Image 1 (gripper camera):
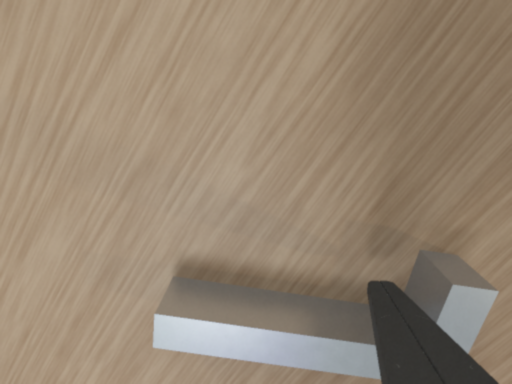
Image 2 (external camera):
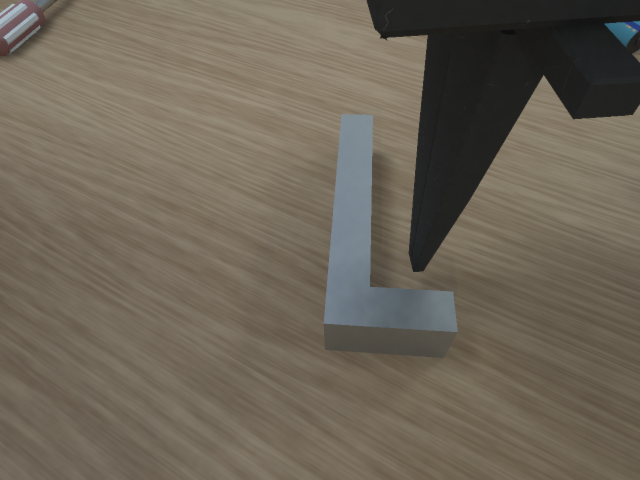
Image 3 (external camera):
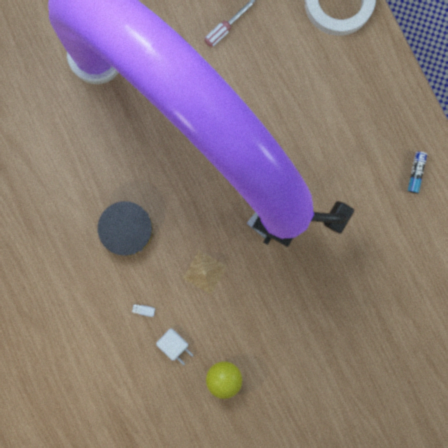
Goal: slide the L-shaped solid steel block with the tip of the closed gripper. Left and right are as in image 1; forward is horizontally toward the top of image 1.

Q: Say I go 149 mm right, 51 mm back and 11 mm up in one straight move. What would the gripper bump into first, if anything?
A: The L-shaped solid steel block
